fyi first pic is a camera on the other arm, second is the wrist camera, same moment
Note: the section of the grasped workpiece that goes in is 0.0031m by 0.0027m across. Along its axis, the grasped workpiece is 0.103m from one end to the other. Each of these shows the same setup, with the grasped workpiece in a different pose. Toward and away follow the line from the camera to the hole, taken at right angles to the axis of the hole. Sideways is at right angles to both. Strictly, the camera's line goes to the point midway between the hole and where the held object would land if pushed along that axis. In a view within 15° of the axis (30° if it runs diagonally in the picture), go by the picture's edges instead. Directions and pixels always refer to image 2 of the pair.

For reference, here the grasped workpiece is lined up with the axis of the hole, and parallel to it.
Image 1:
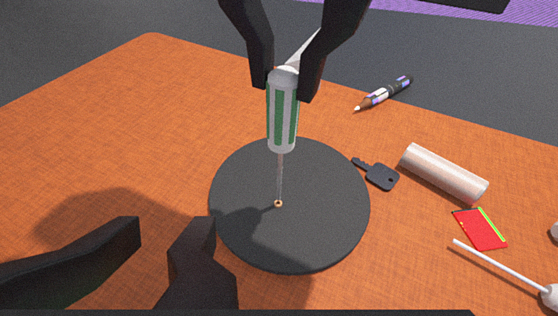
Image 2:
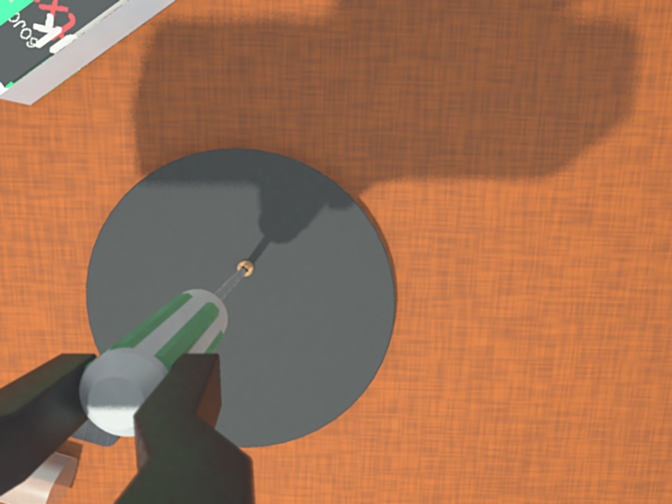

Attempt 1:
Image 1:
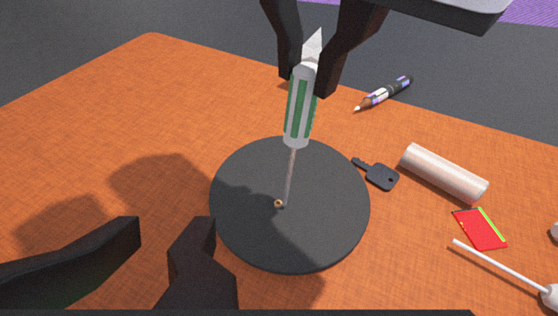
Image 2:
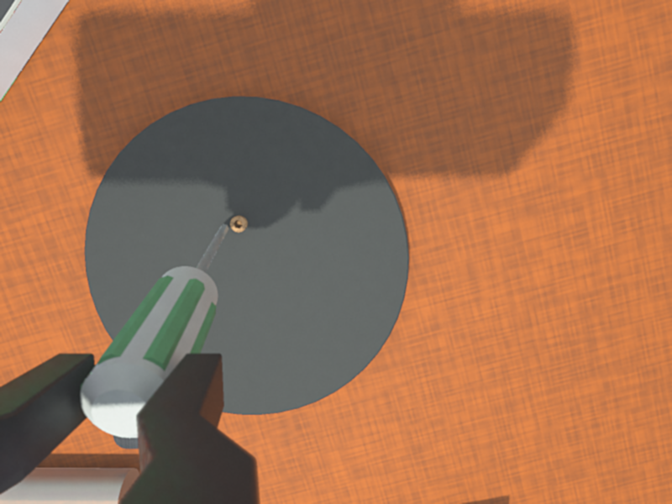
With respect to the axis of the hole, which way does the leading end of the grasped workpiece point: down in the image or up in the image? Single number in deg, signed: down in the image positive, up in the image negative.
-11
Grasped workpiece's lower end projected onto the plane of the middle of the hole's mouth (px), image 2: (225, 227)

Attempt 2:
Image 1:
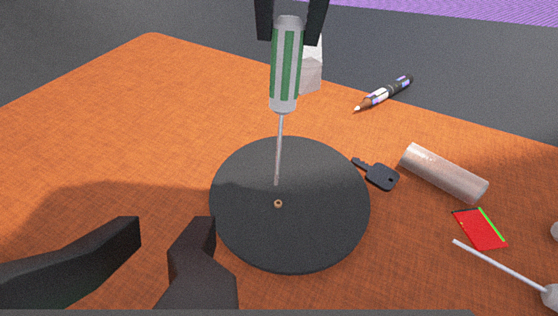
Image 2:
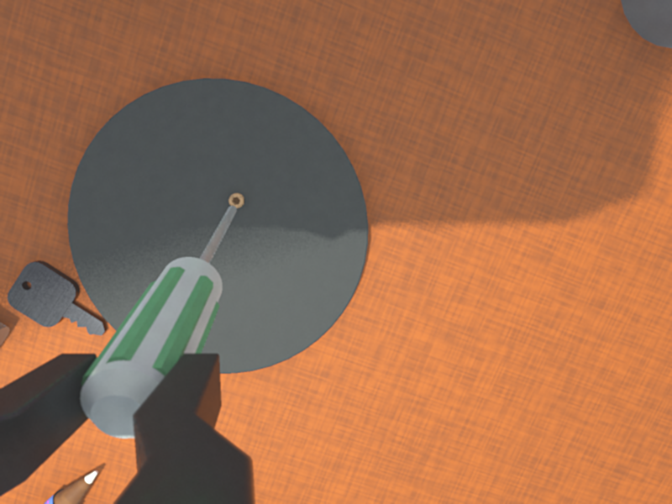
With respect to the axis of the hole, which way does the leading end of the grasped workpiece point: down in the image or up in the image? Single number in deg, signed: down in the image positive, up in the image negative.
-14
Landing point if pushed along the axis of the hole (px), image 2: (241, 204)

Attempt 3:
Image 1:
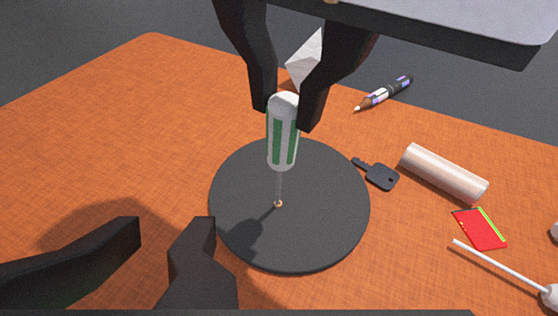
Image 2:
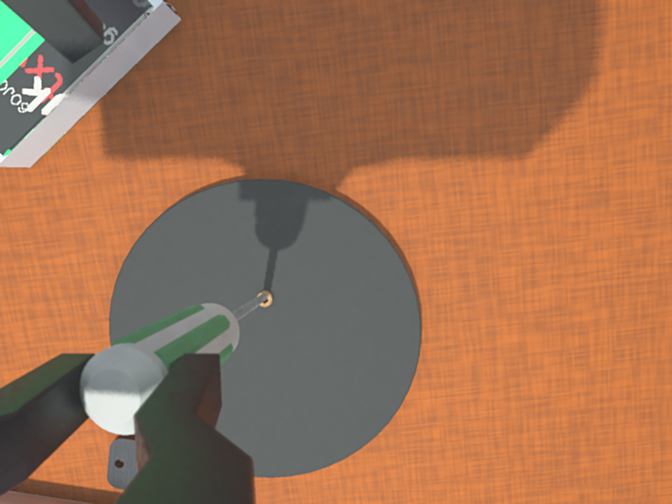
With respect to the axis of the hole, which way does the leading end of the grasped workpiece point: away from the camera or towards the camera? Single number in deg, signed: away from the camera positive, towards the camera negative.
3
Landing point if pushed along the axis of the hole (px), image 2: (264, 296)
